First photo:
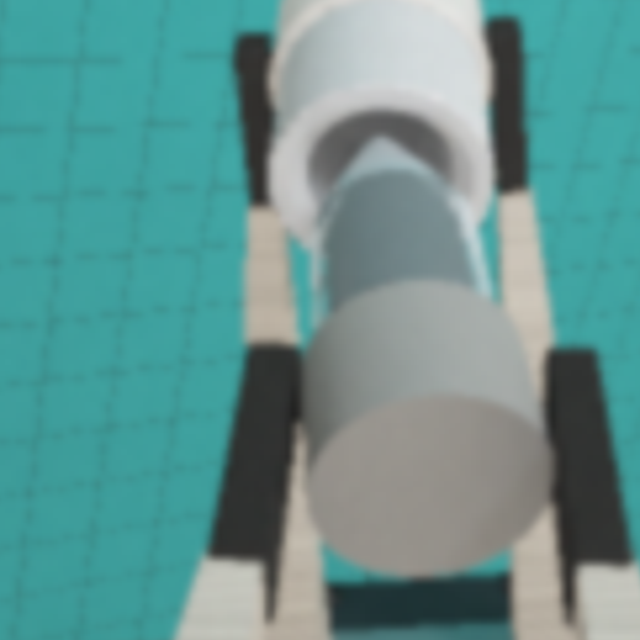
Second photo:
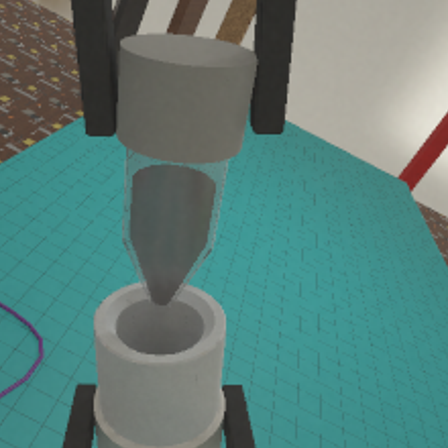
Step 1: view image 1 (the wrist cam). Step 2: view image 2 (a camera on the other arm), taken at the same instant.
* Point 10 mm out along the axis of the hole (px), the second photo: [160, 276]
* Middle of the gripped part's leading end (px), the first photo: [380, 153]
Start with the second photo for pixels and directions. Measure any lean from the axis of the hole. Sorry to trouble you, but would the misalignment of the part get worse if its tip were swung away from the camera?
Yes
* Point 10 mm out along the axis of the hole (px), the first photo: [381, 232]
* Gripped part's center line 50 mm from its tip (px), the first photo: [431, 483]
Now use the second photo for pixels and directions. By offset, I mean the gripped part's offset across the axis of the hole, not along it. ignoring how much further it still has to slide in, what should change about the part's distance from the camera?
make it closer
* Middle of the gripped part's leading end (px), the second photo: [160, 302]
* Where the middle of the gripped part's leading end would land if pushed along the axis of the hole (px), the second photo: [160, 304]
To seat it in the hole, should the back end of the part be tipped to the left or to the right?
left
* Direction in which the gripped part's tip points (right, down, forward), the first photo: [-0.11, -0.45, 0.89]
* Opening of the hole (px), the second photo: [159, 317]
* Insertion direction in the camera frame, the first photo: [-0.03, -0.43, 0.90]
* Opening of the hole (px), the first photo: [381, 182]
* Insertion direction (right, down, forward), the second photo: [-0.01, 0.84, 0.54]
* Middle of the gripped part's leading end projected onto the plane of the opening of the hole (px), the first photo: [380, 152]
